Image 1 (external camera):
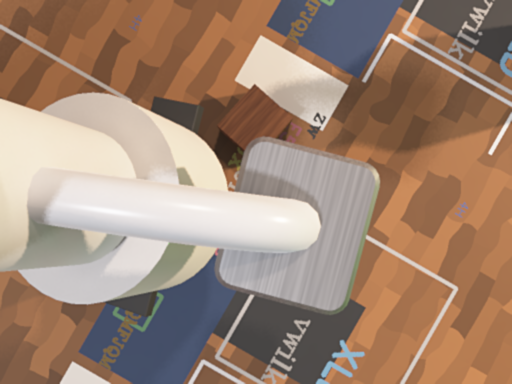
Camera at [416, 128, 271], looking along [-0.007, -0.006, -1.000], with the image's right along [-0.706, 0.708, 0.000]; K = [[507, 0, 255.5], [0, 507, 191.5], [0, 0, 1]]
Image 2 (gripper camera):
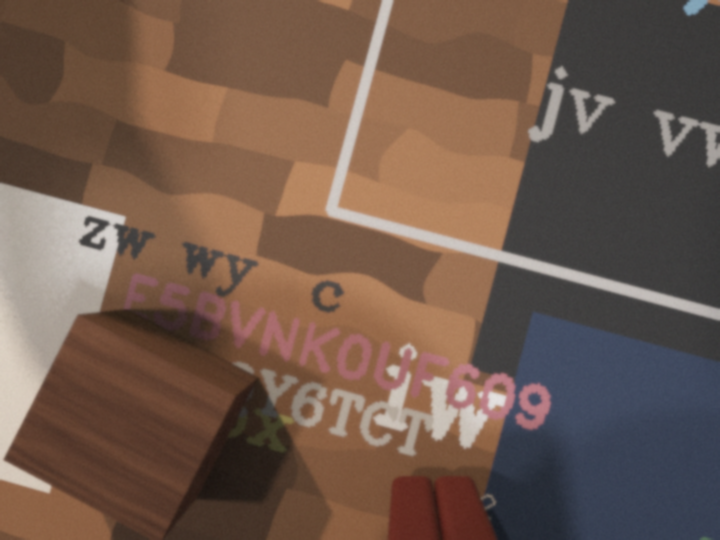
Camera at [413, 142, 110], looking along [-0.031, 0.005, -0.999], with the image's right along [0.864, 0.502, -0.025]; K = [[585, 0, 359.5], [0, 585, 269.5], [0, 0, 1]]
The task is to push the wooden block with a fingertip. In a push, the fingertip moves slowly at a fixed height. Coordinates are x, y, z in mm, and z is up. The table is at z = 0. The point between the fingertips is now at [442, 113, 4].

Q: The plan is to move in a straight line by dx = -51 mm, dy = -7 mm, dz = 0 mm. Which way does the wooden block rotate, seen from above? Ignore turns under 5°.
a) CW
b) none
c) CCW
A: c
